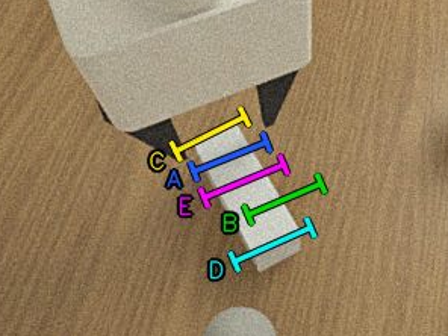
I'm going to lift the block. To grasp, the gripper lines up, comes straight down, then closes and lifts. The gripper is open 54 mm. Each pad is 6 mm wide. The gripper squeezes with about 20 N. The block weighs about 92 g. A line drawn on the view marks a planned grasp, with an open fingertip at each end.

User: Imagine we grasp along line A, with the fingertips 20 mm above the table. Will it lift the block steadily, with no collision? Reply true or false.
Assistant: true
